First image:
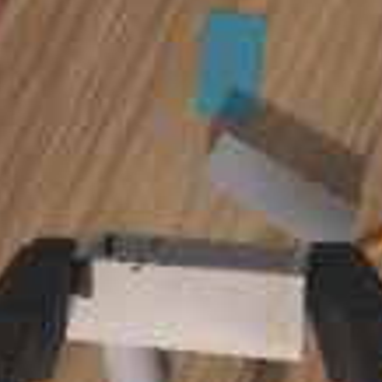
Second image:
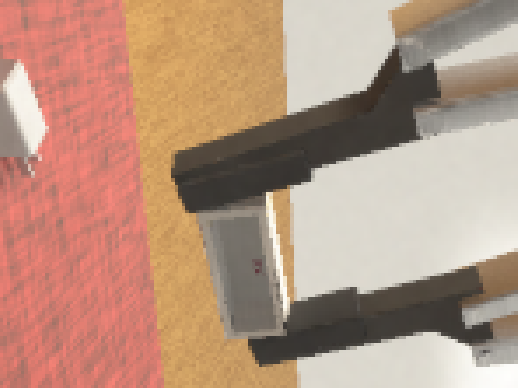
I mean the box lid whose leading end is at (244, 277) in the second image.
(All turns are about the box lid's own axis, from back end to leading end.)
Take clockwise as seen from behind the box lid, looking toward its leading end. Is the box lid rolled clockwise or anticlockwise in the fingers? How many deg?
anticlockwise, 10°
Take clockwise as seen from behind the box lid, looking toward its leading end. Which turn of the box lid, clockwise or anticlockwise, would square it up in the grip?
clockwise
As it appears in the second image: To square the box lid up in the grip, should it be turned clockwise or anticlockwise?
anticlockwise
